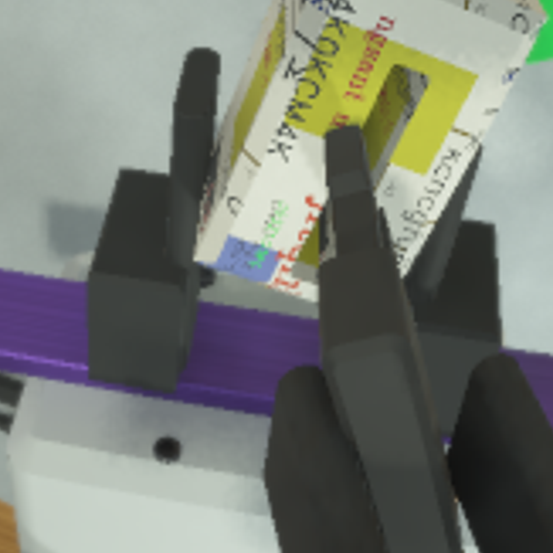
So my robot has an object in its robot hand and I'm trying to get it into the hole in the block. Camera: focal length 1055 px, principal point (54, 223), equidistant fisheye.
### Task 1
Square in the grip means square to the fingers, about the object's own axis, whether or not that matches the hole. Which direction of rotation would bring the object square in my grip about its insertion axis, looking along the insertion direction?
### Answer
Clockwise
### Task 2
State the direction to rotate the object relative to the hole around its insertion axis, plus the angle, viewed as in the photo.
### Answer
clockwise, 39°
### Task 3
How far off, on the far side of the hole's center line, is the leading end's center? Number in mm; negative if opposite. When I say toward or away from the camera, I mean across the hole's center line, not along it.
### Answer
3.2
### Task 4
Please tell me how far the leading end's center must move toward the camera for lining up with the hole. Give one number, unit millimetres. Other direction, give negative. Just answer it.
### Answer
3.2
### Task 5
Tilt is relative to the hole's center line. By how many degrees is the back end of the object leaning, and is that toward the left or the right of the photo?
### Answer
2°, toward the right.
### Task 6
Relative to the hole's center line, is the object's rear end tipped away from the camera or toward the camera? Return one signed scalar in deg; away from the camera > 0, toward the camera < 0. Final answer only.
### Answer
-1
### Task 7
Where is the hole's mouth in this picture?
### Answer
(356, 182)
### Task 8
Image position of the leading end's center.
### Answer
(371, 231)
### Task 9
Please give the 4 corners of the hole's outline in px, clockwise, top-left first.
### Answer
(393, 62), (432, 77), (321, 287), (286, 275)
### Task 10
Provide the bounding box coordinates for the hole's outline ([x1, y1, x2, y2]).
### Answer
[286, 62, 432, 287]
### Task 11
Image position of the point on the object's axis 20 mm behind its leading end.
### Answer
(386, 334)
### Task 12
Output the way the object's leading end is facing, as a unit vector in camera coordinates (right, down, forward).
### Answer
[0.17, -0.54, 0.82]
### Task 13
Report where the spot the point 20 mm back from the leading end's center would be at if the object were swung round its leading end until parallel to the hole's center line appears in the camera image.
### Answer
(380, 337)
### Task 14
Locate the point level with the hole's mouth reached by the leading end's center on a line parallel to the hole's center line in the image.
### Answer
(369, 202)
